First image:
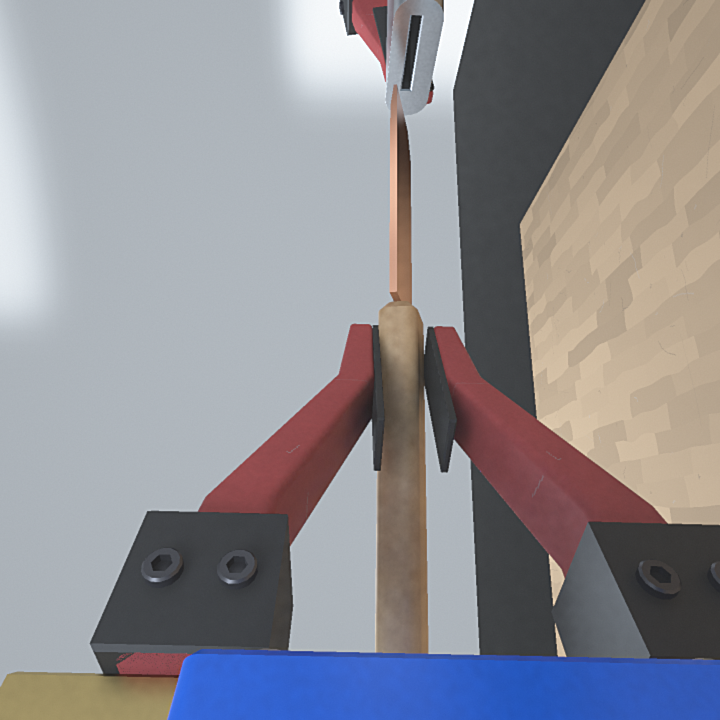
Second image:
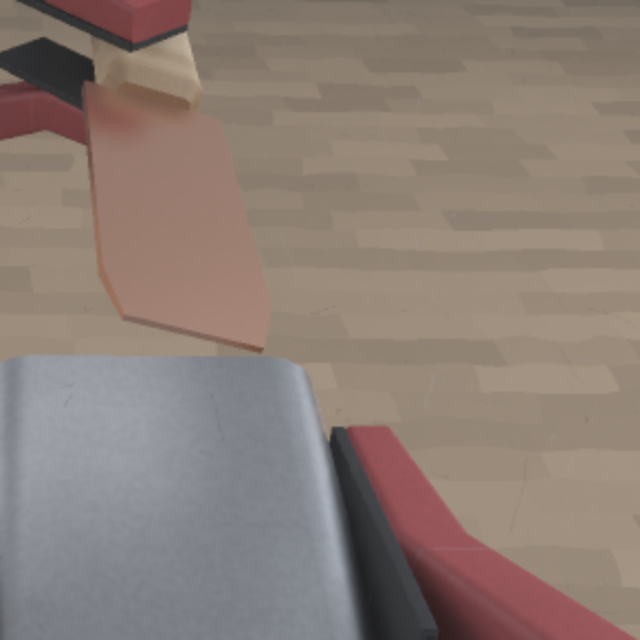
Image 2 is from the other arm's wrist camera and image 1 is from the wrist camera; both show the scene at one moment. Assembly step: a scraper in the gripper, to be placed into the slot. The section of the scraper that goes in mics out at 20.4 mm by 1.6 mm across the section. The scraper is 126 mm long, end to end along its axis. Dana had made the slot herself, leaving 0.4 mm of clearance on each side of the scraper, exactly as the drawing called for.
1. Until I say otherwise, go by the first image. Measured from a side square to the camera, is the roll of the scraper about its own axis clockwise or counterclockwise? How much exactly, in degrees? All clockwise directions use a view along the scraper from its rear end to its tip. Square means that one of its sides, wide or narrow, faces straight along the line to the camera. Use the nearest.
10° counterclockwise
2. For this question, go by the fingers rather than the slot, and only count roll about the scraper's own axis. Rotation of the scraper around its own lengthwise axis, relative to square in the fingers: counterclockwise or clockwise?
counterclockwise
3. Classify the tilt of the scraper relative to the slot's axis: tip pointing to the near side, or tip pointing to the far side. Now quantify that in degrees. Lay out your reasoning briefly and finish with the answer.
Tip at [401, 109]
50 mm back along its center line: [401, 291]
If it were straight, that would be at [399, 292]
The difference has a component of 1.1 px to the near side
At about 1.78 px/mm, that's 1.1 / 1.78 = 0.6 mm
Its rear end leans asin(0.6 / 50) = 1° that way, so its tip points to the far side
Answer: 1° to the far side
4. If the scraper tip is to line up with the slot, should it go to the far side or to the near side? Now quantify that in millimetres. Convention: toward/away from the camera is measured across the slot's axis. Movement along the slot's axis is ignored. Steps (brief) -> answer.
The first image: tip at [401, 109], slot at [410, 56]
The second image: tip at [194, 334], slot at [124, 395]
Let g be the gap along the axis, d the offset away from the first image's camera, and s the offset to the right in the first image
s ≈ -2.3 mm
In the first image it looks 11.5 mm out along the axis: 0.69 g + 0.72 d + 0.01 s = 11.5
In the second image it looks 8.0 mm across the axis (right is positive): 0.97 d - 0.23 s = 8.0
Solving: g = 8.7 mm, d = 7.7 mm
Answer: 7.7 mm to the near side
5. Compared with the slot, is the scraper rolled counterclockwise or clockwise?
counterclockwise
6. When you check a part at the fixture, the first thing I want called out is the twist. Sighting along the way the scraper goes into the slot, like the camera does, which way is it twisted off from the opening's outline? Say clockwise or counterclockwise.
counterclockwise
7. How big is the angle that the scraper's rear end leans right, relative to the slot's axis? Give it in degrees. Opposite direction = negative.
+1
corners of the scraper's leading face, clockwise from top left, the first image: [393, 84], [396, 84], [407, 131], [405, 131]
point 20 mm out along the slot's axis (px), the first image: [410, 125]
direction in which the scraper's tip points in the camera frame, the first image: [0.02, -0.96, 0.29]
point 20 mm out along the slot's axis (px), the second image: [115, 284]
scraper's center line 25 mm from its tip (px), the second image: [171, 214]
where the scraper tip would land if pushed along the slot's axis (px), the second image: [202, 384]
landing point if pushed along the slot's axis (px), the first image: [401, 81]
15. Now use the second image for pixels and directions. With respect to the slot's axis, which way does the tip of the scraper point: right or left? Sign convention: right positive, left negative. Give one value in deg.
+1
